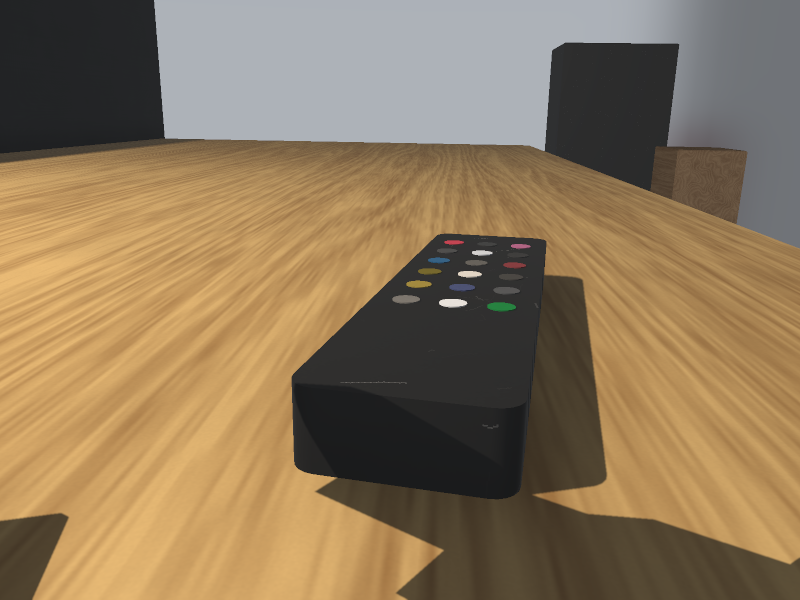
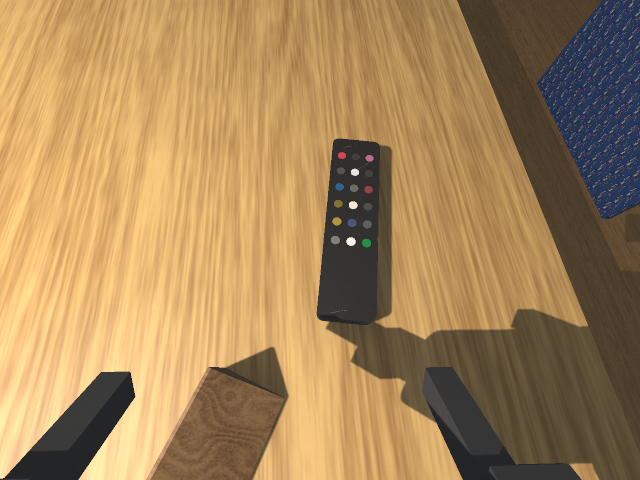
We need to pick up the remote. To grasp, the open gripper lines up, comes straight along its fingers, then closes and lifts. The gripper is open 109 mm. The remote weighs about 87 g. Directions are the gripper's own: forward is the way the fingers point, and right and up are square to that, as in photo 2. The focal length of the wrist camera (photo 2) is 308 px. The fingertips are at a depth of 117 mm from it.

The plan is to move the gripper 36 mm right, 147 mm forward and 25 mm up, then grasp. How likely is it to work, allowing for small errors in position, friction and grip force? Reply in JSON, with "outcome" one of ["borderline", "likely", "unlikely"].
{"outcome": "likely"}

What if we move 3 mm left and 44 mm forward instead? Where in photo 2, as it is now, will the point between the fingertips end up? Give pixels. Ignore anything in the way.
(283, 318)

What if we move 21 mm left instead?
(225, 381)

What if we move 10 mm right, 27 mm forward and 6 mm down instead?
(308, 347)

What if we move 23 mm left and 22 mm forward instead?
(234, 344)
